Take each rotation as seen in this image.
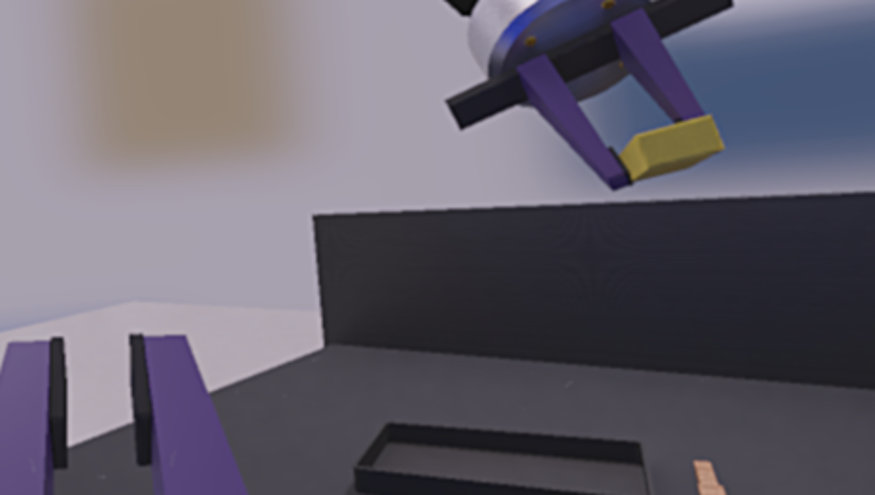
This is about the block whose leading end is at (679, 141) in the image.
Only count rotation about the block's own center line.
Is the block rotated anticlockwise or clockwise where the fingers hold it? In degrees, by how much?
9° clockwise
